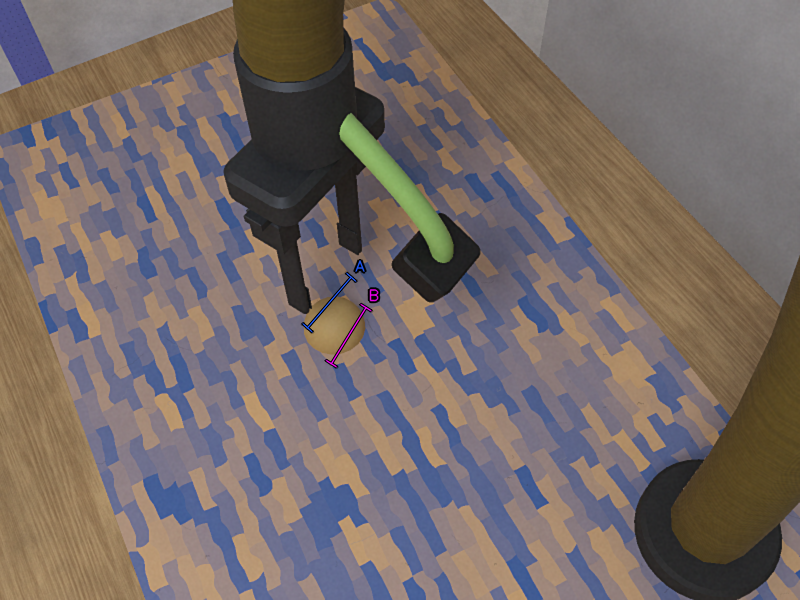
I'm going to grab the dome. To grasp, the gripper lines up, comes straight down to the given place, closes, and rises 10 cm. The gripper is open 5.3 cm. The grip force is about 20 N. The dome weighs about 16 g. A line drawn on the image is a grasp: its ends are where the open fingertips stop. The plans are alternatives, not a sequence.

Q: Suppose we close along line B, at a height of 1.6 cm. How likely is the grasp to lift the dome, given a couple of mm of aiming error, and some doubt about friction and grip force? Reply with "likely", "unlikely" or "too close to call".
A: unlikely

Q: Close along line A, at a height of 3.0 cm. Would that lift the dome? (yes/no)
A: no

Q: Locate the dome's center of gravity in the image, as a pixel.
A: (333, 321)
